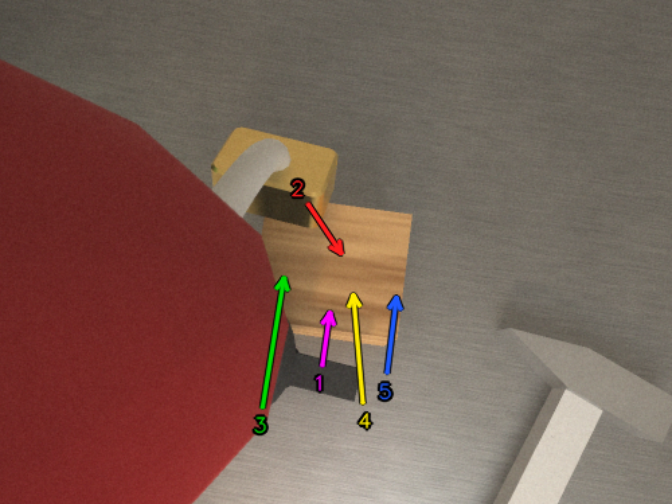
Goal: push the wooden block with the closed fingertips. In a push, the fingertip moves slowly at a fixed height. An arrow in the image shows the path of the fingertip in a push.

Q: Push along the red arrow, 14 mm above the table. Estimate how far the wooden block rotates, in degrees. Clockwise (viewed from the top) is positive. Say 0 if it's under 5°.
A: 6
